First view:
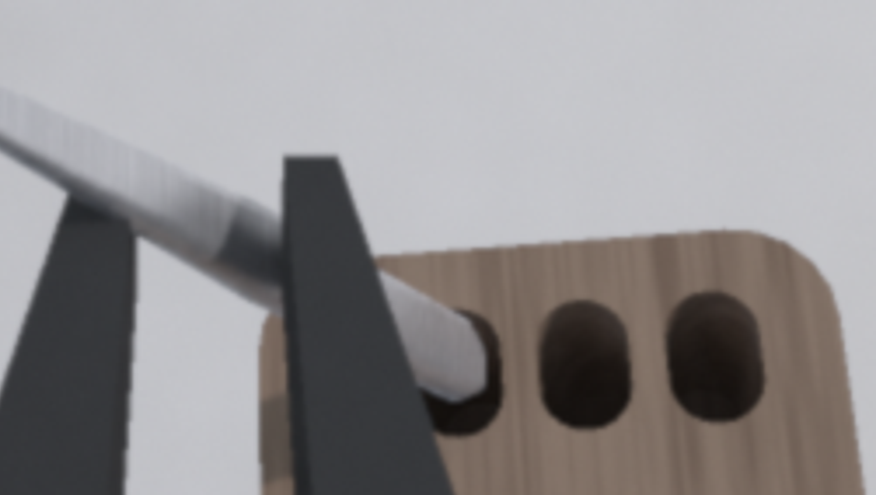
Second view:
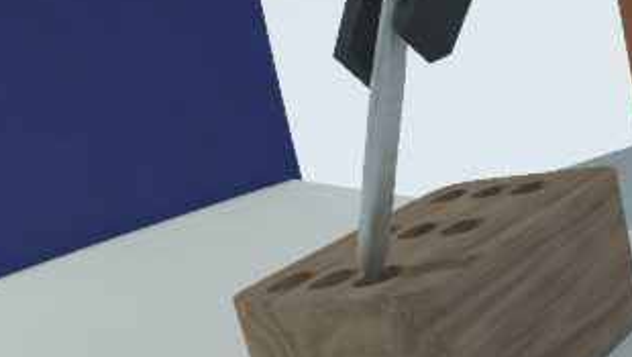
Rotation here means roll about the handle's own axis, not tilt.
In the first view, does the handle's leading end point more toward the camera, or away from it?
away
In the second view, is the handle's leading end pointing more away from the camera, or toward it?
away
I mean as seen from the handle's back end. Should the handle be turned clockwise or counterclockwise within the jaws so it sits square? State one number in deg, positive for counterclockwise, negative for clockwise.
0
